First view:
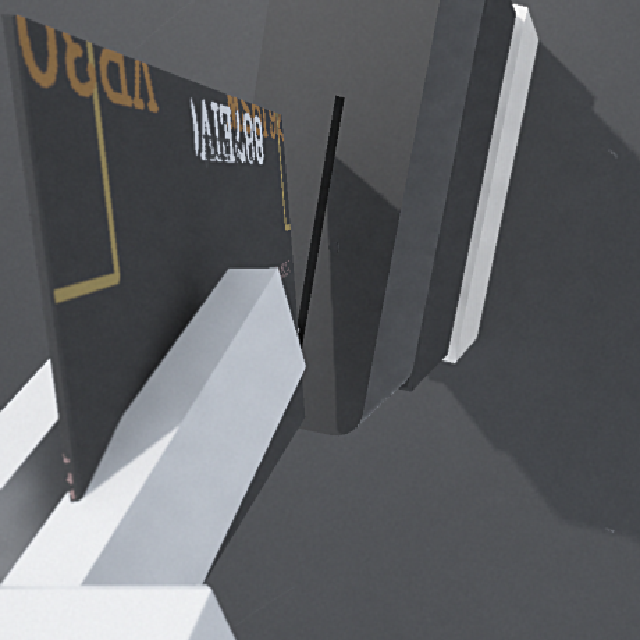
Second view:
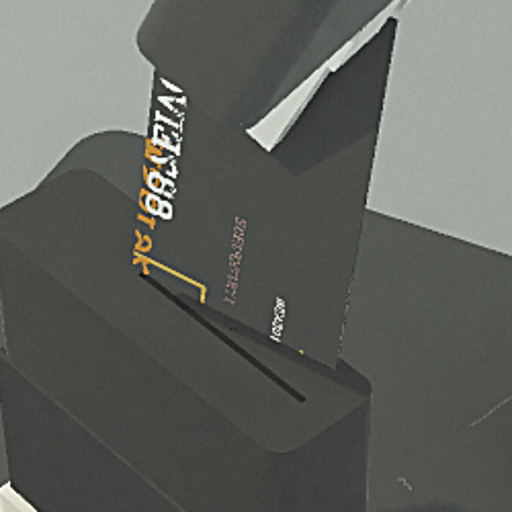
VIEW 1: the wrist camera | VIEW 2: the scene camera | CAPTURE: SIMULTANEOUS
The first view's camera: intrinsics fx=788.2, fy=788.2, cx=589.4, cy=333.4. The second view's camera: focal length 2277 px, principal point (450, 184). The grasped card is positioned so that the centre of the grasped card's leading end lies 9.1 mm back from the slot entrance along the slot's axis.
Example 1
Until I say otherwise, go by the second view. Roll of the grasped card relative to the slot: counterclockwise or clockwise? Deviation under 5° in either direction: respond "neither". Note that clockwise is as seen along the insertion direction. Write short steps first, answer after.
Across its tip, its midline runs from (138, 269) to (330, 367)
Matched to the slot, that would run from (157, 259) to (313, 378)
So it's rolled about 13° counterclockwise
Answer: Counterclockwise
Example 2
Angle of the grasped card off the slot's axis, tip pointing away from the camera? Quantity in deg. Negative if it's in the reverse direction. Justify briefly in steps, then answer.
If it were straight, the grasped card would be seen about 46° from end-on
It's seen about 54° from end-on
Its rear end leans 54 - 46 = 8° away from the camera, so its tip points towards the camera
Answer: -8
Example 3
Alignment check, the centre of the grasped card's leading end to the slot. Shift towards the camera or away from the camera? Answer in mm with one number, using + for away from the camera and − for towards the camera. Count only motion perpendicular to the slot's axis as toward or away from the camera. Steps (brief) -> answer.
The second view: tip at (233, 317), slot at (220, 335)
The first view: tip at (291, 271), slot at (315, 243)
Let g be the gap along the axis, d the offset away from the second view's camera, and s the offset to the right in the second view
s ≈ 2.9 mm
In the second view it looks 3.8 mm out along the axis: 0.71 g + 0.7 d = 3.8
In the first view it looks 4.9 mm out along the axis: 0.34 g - 0.82 d - 0.46 s = 4.9
Solving: g = 9.1 mm, d = -3.8 mm
Answer: 3.8
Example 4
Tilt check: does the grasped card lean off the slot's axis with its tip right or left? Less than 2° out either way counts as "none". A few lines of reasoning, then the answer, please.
Tip at (233, 317)
30 mm back along its center line: (249, 203)
If it were straight, that would be at (230, 214)
The difference has a component of 18.9 px right
At about 4.79 px/mm, that's 18.9 / 4.79 = 3.9 mm
Its rear end leans asin(3.9 / 30) = 7° that way, so its tip points left
Answer: Left
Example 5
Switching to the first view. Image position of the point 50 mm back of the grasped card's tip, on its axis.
(208, 320)
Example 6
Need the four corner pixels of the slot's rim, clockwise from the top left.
(335, 98), (344, 101), (296, 379), (288, 377)
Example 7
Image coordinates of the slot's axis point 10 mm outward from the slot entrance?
(295, 245)
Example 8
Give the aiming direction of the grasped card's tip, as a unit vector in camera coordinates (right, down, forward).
[-0.17, -0.19, 0.97]
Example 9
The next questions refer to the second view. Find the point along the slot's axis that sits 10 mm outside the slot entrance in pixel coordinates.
(219, 302)
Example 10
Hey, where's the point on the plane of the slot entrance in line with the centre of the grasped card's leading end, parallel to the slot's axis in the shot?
(233, 347)
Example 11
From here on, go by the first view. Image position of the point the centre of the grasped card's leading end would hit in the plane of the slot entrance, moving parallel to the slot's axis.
(309, 267)
